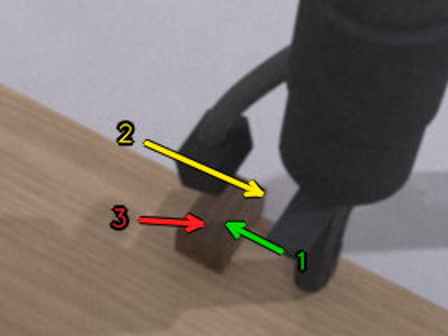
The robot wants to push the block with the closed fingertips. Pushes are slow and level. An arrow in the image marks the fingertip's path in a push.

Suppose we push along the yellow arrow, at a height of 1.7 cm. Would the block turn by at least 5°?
Yes
